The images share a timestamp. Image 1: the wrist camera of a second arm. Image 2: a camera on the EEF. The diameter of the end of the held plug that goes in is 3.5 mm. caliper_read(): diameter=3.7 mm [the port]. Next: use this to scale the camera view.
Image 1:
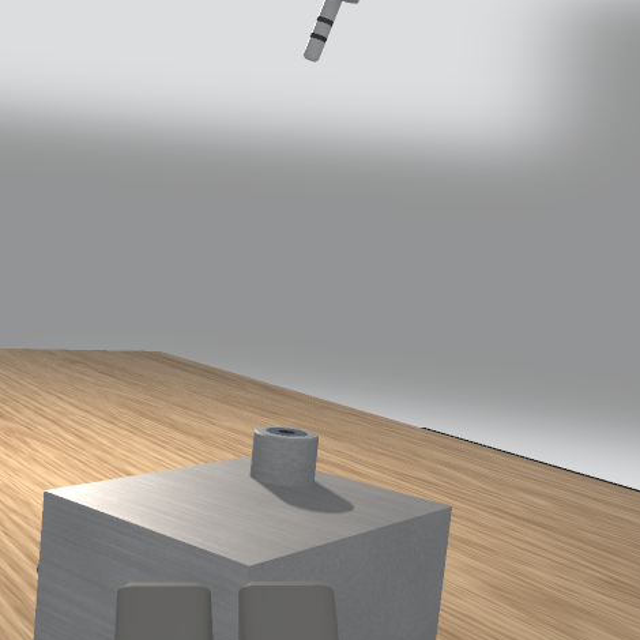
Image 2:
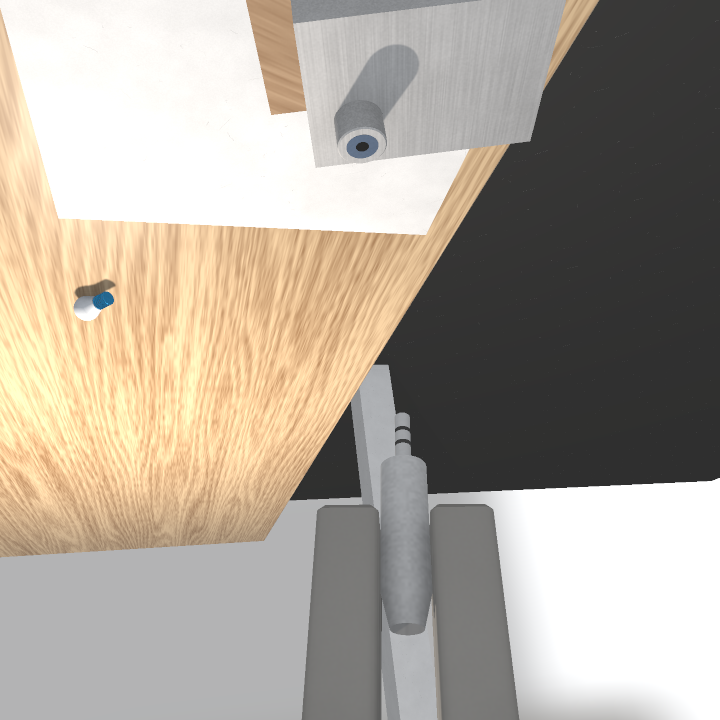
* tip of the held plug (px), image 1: (309, 59)
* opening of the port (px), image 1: (286, 432)
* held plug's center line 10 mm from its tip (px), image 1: (328, 13)
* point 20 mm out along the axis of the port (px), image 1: (295, 341)
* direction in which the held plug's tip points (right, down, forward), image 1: [-0.35, 0.91, 0.21]
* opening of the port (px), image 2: (362, 146)
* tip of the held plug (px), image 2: (402, 415)
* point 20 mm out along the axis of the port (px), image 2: (371, 203)
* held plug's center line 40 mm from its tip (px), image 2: (406, 584)
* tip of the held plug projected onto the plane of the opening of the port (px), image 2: (362, 155)
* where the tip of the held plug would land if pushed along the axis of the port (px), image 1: (273, 428)
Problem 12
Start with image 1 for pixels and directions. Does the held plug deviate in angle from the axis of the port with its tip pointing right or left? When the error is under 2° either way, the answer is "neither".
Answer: left
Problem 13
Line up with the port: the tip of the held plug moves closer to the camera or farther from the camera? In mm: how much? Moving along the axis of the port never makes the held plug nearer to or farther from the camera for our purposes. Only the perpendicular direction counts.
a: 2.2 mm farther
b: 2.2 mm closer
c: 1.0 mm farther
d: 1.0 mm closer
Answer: b
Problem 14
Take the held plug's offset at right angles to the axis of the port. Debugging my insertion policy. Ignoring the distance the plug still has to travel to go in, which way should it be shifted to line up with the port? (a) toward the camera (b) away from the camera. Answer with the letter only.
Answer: a
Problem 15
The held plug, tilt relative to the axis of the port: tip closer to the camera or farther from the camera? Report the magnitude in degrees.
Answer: farther, 4°
